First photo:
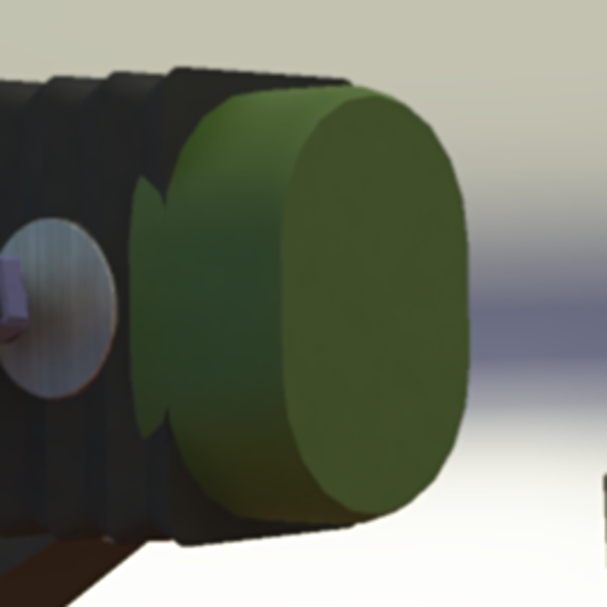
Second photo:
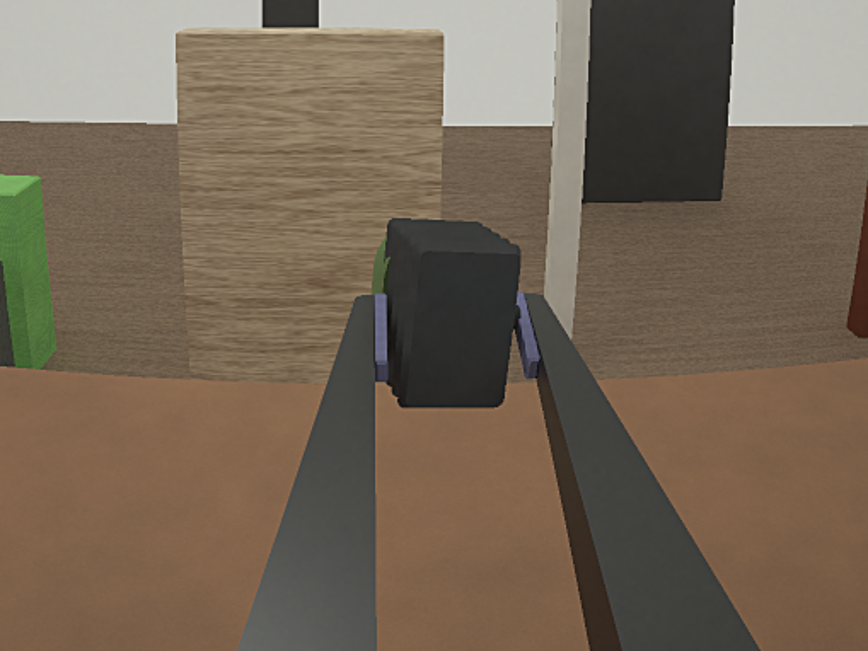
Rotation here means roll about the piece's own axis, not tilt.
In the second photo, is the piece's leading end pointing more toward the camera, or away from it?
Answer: Away
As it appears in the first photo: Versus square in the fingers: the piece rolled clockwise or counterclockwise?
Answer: Counterclockwise
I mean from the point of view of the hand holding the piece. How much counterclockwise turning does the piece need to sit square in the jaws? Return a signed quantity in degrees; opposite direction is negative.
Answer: 5
